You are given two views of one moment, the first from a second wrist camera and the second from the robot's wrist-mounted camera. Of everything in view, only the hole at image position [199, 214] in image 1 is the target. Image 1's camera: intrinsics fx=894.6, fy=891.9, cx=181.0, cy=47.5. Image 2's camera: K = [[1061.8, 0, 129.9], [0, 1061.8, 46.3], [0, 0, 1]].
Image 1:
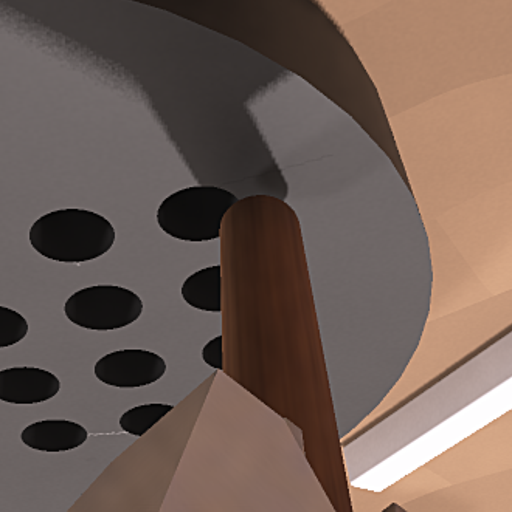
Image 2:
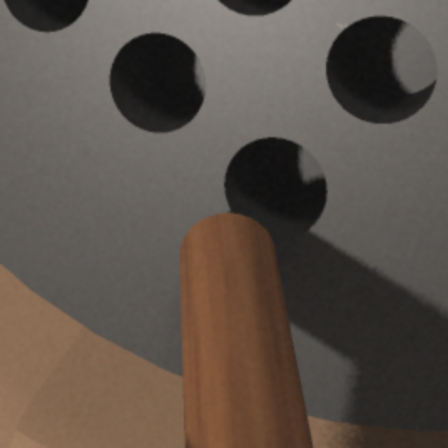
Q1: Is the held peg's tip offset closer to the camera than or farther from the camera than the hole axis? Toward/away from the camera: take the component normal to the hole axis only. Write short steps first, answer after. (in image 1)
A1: Image 1: tip at x=259, y=230, hole at x=199, y=214
Image 2: tip at x=227, y=255, hole at x=274, y=188
Let g be the gap along the axis, d the offset away from image 1's camera, and s the offset to the right in image 1
s ≈ 6.8 mm
In image 1 it looks 2.5 mm out along the axis: 0.78 g + 0.63 d - 0.03 s = 2.5
In image 2 it looks 0.8 mm across the axis (right is positive): -1.0 d - 0.08 s = 0.8
Solving: g = 4.6 mm, d = -1.3 mm
Answer: Closer
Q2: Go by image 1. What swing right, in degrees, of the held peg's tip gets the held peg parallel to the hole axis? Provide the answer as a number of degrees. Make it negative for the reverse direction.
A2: -3
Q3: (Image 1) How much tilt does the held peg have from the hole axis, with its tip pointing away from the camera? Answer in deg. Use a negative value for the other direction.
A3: 21
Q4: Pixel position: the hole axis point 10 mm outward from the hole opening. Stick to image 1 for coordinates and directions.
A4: x=206, y=284
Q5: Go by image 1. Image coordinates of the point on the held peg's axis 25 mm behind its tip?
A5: x=274, y=376
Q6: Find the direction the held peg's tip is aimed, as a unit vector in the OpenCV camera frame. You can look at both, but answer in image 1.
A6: [0.03, -0.33, 0.94]
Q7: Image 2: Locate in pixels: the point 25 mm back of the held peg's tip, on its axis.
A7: x=246, y=428
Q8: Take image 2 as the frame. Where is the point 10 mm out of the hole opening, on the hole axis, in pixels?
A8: x=251, y=215
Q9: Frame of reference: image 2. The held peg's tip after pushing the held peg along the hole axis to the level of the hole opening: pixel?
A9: x=238, y=242
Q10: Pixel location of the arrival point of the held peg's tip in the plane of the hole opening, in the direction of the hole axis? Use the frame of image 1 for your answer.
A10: x=254, y=200
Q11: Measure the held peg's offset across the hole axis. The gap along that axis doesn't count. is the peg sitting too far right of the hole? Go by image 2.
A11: no
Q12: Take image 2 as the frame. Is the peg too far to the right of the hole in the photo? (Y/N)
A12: N
